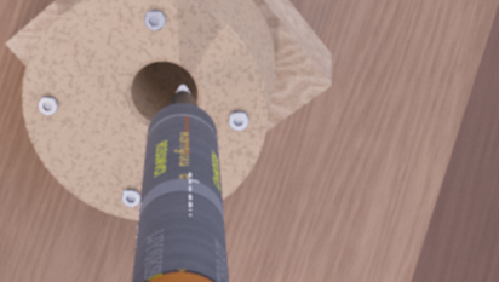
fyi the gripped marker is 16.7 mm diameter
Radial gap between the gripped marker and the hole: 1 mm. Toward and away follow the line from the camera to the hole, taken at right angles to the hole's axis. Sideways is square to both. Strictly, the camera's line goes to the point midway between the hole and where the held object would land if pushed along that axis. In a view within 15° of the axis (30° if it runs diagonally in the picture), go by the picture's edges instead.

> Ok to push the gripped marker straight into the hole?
No. Swing the gripped marker's tail end 7° left and 3° to the far side, pivoting on its leading end. Move the gripped marker 4.0 mm left and 4.6 mm to the far side. Then slide it straight in.

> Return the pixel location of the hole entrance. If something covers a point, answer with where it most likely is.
(163, 95)

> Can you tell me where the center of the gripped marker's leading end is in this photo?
(182, 87)

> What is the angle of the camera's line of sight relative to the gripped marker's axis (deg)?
19°

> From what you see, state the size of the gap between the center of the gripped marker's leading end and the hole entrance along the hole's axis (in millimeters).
1.2 mm

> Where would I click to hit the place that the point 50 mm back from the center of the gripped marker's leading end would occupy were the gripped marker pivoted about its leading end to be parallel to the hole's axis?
(151, 163)

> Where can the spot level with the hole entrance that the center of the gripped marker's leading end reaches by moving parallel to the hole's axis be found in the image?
(183, 86)
